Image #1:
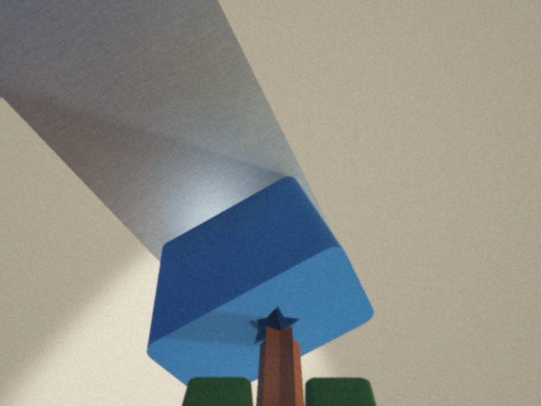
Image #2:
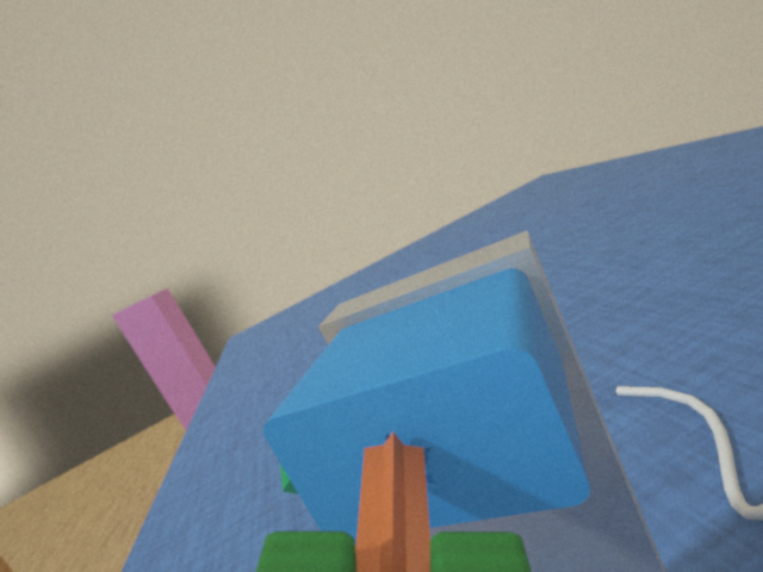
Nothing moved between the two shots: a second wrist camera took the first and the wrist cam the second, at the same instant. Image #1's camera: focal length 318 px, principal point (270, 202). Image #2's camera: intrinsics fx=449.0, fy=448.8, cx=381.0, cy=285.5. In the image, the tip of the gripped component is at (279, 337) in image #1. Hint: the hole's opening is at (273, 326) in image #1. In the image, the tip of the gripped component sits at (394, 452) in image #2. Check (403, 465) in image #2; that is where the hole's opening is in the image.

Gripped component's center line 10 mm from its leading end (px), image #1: (279, 377)
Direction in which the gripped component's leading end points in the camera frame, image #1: [0.03, -0.41, 0.91]
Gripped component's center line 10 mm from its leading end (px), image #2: (393, 507)
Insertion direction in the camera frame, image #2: [0.26, -0.34, 0.91]
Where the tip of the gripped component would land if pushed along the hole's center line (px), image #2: (395, 449)
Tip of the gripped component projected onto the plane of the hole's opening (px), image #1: (279, 334)
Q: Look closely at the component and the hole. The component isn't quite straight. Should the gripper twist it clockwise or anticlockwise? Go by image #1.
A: anticlockwise
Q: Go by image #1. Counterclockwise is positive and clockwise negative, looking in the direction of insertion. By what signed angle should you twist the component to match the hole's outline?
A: +25°
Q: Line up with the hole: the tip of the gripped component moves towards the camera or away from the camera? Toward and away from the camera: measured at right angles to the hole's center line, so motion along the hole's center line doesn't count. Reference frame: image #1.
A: Towards
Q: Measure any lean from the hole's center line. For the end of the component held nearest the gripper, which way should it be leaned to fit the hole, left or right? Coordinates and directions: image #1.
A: right
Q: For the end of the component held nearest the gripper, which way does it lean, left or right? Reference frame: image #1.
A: left
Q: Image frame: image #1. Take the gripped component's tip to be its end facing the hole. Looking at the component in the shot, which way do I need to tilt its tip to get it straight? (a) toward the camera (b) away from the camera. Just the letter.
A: a
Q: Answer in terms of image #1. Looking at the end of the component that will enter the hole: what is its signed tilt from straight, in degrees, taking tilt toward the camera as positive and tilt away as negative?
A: -7°
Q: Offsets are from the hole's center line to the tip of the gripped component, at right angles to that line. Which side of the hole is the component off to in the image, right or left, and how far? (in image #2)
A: Left, 2 mm
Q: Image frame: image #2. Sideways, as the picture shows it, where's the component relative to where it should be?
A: Too far left
